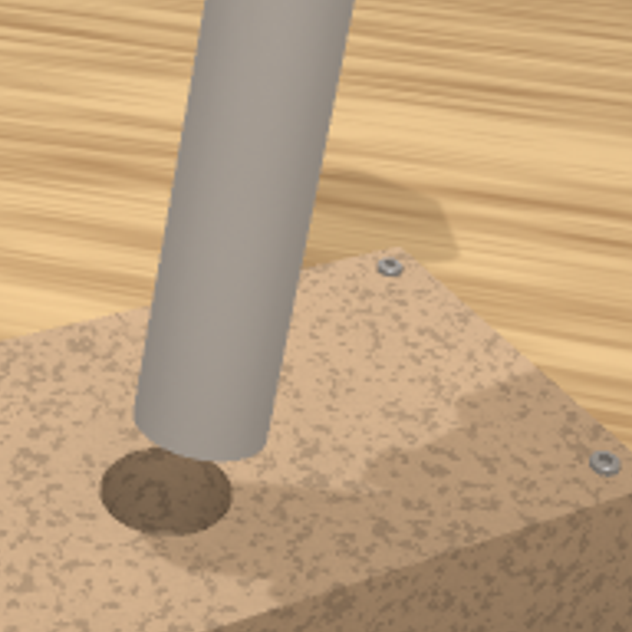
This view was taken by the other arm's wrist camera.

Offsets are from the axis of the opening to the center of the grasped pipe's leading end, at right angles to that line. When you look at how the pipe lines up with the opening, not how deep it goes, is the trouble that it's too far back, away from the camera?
No

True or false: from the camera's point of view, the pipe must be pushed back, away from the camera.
True

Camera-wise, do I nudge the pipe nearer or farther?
farther

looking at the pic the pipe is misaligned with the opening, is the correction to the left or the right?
to the left

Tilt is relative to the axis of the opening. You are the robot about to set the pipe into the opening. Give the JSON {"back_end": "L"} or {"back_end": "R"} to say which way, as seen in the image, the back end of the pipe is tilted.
{"back_end": "R"}

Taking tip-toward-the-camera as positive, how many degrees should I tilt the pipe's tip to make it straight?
-9 degrees

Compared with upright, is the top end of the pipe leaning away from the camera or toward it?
away

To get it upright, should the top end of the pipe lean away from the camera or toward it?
toward
